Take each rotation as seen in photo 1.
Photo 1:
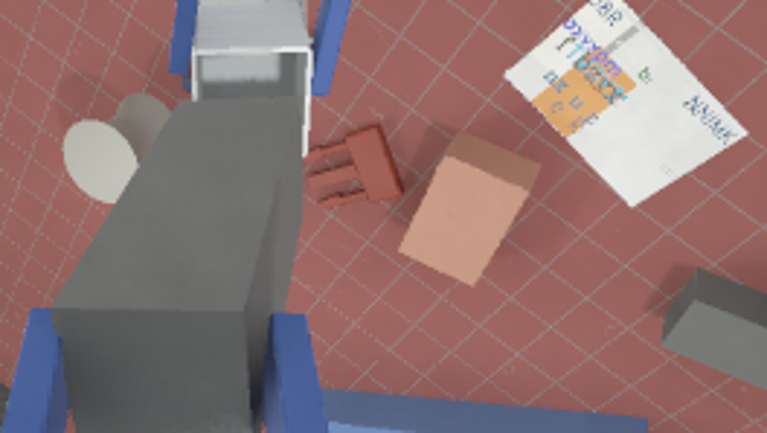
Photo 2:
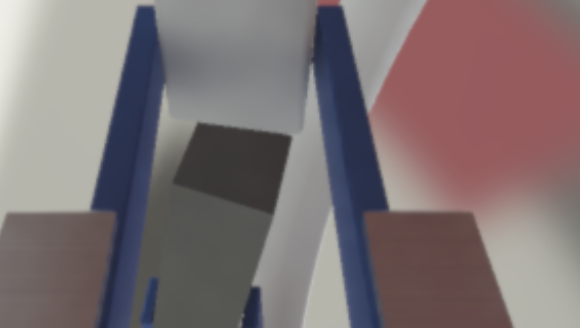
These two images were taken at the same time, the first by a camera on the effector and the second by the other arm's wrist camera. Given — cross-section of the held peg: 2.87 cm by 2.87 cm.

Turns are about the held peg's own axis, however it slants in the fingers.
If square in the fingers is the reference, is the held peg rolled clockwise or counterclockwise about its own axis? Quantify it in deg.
counterclockwise, 7 degrees
